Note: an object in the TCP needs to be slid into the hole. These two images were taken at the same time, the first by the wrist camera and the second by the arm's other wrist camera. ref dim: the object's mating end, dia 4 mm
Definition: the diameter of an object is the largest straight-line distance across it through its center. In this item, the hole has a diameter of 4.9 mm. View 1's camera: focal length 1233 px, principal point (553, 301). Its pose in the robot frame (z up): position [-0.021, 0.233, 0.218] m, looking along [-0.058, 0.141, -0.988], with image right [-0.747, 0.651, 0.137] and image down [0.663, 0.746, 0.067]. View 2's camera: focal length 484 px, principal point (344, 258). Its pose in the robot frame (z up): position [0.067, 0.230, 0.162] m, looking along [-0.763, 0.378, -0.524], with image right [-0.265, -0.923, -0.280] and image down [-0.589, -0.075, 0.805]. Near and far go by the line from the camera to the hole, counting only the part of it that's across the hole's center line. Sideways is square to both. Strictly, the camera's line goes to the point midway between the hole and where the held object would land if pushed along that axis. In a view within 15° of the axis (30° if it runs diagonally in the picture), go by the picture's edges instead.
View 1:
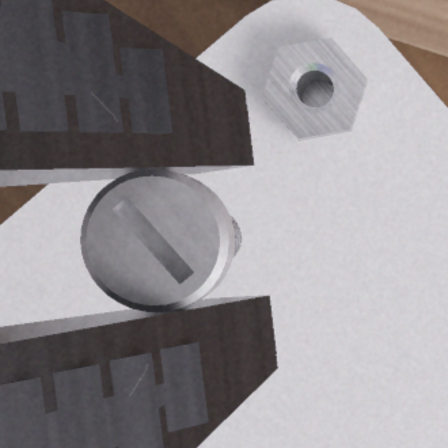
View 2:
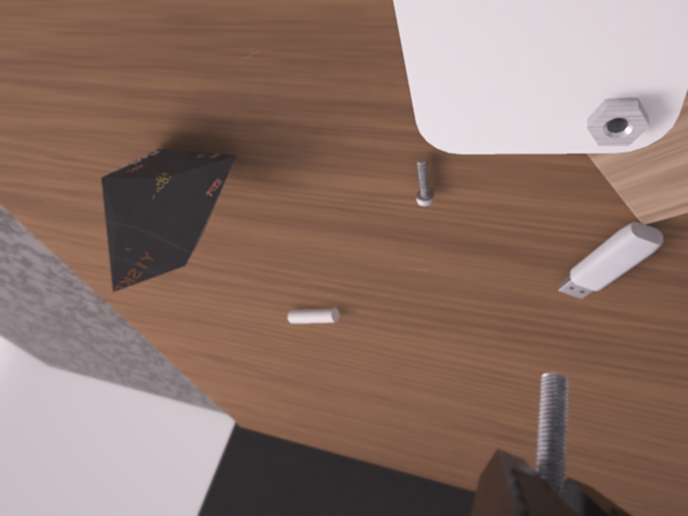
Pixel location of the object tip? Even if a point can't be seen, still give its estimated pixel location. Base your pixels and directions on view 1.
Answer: (214, 237)
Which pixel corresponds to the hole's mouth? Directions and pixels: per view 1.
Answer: (314, 88)
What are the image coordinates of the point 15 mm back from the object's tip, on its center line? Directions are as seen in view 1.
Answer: (180, 239)
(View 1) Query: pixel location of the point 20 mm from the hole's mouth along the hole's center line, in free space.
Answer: (305, 70)
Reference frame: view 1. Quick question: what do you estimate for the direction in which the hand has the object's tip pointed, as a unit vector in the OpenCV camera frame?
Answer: [-0.14, -0.06, 0.99]
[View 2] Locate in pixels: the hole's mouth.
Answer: (617, 127)
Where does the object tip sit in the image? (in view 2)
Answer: (555, 377)
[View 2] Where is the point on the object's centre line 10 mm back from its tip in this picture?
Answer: (552, 441)
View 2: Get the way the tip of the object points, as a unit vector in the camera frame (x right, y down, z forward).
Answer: [0.27, -0.81, 0.52]
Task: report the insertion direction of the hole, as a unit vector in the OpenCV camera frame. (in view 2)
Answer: [0.28, -0.80, 0.52]
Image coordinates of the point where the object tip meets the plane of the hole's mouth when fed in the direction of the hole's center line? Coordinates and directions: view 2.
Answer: (571, 81)
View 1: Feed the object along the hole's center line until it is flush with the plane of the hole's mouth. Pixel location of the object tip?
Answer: (292, 228)
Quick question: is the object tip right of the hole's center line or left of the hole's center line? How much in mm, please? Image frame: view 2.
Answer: left, 10.3 mm
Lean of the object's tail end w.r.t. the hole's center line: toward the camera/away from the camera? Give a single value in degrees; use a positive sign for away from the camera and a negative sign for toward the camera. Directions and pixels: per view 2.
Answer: 0.3
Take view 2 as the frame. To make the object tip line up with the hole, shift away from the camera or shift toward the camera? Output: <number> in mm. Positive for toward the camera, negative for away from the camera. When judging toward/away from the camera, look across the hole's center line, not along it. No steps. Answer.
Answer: -15.7
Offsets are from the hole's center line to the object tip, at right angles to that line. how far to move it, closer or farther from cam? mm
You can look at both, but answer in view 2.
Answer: farther, 15.7 mm
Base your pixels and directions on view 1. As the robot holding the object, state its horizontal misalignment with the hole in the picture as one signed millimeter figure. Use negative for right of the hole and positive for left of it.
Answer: +3.1 mm
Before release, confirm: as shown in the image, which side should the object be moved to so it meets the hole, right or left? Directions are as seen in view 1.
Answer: Right
